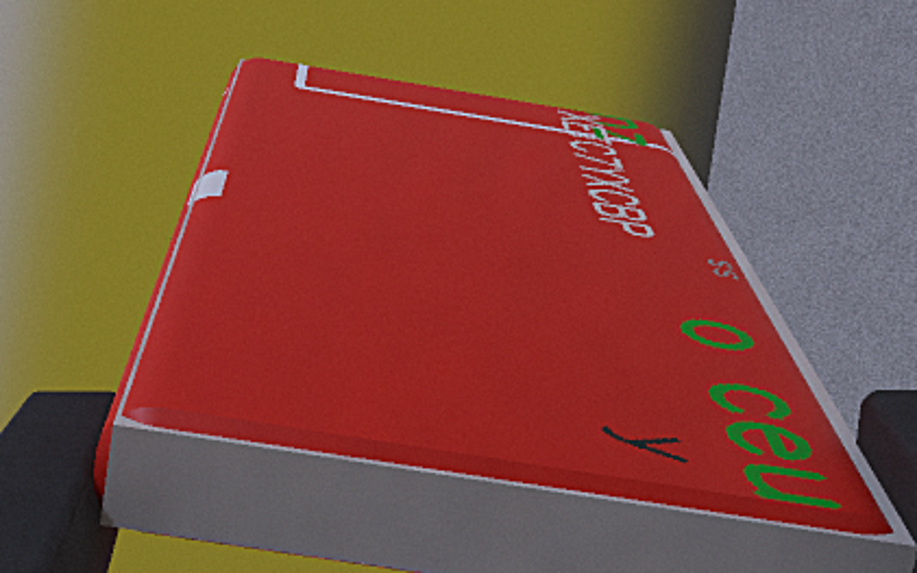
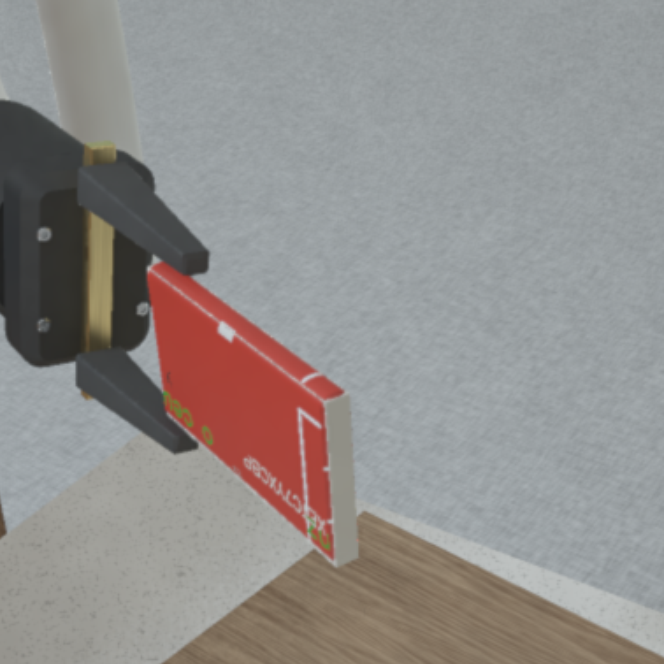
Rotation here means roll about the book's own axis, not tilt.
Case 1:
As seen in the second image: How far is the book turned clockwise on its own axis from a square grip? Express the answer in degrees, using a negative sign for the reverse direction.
-9.9
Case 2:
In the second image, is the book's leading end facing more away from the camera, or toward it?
Toward
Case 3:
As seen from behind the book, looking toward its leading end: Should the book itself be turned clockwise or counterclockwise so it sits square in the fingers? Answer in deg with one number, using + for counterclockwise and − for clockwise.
9.9
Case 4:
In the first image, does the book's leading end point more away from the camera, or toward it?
Away
